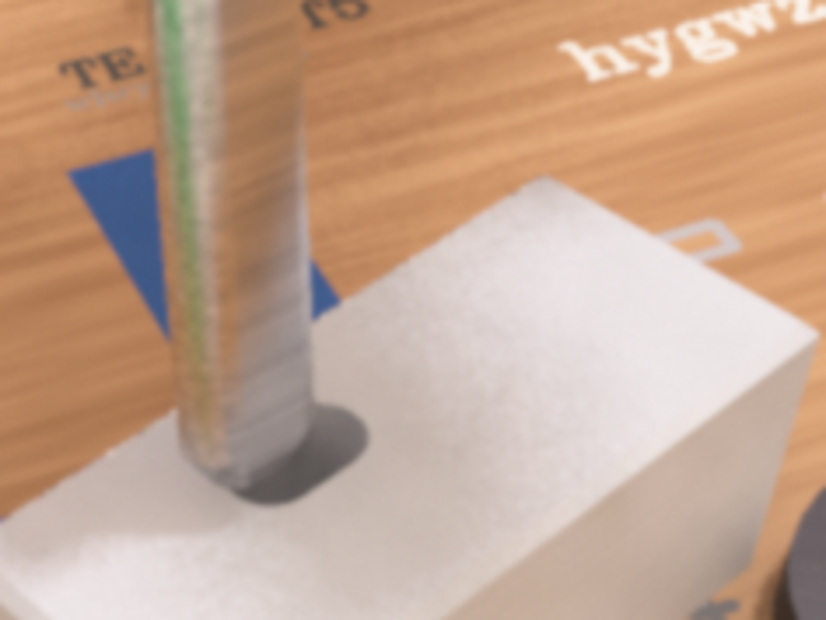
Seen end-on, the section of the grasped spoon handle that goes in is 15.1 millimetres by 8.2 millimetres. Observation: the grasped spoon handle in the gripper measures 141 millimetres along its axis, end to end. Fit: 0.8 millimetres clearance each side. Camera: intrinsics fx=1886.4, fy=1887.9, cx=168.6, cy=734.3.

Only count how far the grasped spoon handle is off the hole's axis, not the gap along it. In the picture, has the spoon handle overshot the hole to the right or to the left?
It has overshot to the left.
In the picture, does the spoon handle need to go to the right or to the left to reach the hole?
It needs to go to the right.
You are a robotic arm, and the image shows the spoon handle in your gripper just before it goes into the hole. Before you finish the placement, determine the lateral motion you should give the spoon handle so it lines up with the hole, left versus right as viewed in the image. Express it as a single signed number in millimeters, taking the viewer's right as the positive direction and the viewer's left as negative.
+5 mm
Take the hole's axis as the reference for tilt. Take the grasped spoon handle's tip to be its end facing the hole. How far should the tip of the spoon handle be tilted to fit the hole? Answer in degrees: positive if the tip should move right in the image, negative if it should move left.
-3°
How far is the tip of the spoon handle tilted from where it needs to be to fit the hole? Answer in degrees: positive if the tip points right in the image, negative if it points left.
+3°
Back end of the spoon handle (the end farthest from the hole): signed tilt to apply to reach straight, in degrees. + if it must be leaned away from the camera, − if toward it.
-14°
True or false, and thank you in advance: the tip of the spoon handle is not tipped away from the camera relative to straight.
True
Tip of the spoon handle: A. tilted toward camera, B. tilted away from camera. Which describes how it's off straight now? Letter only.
A
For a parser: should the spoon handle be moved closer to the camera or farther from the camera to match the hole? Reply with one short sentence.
It should be moved farther from the camera.
